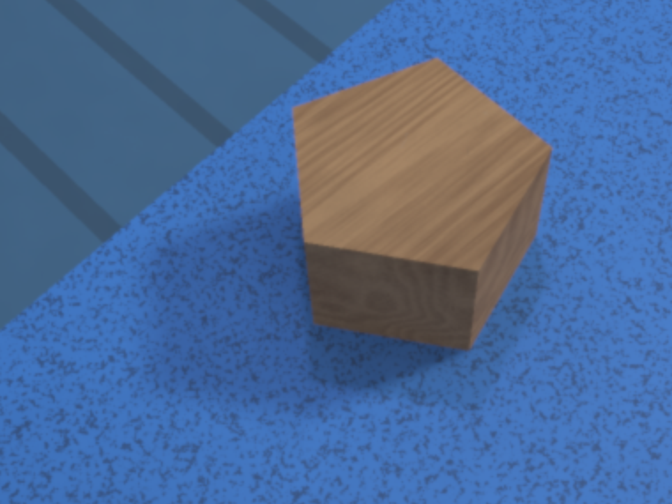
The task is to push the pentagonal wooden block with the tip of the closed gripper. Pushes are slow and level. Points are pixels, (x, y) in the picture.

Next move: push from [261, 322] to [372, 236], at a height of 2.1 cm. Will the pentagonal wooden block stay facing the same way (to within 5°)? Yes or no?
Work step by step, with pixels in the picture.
In the picture, it goes mostly right.
The center of mass is at [411, 206].
The push's line passes through the center of mass.
Pushing right, through the center of mass, slides it with almost no turn.
Answer: Yes
